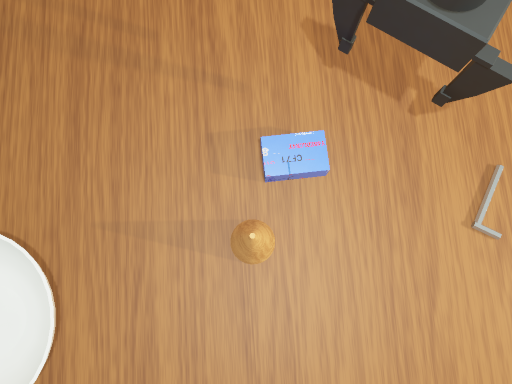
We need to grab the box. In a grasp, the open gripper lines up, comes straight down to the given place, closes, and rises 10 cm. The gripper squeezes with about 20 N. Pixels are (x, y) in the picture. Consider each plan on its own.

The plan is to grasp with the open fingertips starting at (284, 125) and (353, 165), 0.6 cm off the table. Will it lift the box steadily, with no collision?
No

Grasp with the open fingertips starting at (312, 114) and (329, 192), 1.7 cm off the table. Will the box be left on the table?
No.

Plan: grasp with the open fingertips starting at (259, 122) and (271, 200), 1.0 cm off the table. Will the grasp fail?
No.

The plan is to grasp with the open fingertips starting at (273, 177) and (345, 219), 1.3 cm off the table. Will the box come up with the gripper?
No.

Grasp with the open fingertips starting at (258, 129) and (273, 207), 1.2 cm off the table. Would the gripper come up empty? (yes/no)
no

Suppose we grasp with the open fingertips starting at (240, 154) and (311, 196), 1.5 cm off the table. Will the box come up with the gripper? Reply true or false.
false
